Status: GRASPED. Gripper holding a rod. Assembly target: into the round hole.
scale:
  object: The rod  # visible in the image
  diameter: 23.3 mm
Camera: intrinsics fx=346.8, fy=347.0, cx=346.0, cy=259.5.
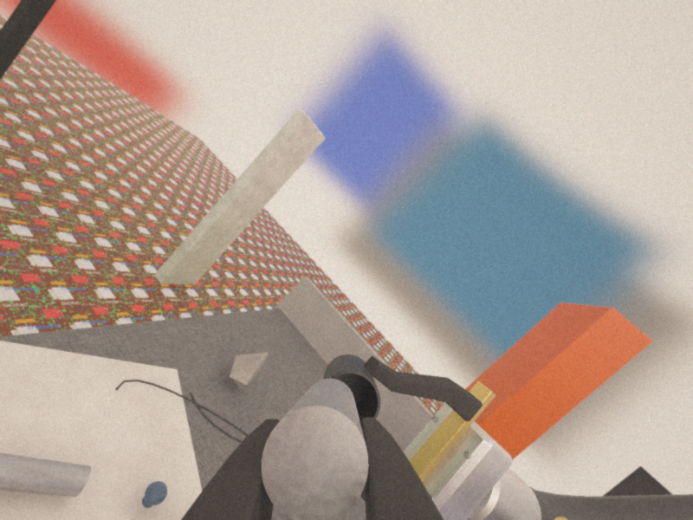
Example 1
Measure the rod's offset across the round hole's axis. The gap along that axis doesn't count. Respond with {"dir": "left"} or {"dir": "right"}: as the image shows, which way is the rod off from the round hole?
{"dir": "left"}

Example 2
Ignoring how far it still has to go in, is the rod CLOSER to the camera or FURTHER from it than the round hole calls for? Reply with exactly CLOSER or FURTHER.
CLOSER

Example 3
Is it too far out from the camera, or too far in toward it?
Too far in toward the camera, 2.7 mm.

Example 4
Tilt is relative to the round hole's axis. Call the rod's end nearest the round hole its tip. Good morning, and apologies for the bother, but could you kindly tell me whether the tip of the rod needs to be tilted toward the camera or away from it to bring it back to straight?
Toward

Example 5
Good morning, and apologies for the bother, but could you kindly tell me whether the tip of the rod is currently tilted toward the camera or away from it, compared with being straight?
Away
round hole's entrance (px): (350, 402)
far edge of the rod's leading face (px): (329, 433)
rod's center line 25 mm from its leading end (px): (327, 414)
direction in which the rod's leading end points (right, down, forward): [-0.01, 0.26, 0.97]
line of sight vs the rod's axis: 8°
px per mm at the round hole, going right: 2.0
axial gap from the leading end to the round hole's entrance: 13.1 mm
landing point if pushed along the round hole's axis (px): (330, 396)
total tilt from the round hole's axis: 10°
